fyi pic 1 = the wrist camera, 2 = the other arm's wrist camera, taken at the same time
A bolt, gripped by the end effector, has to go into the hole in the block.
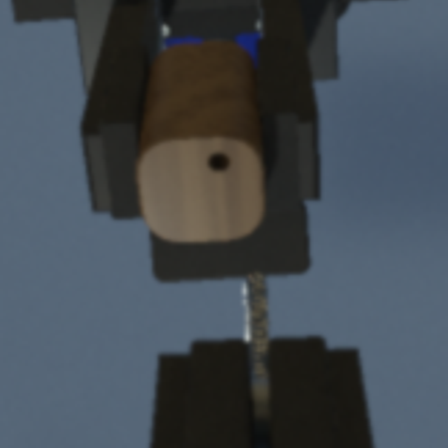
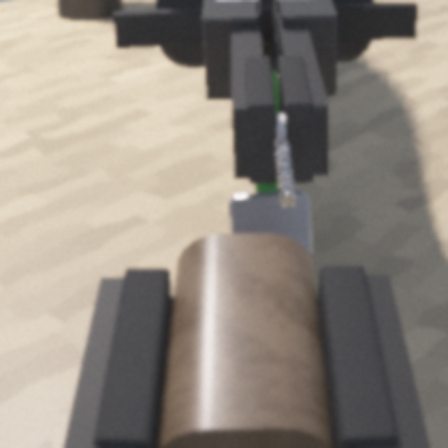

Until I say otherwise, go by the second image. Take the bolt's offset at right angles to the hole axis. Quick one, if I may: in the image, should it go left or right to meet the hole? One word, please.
left
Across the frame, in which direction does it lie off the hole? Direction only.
right
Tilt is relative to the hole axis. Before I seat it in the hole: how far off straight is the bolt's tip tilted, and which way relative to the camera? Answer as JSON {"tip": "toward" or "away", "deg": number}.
{"tip": "toward", "deg": 3}
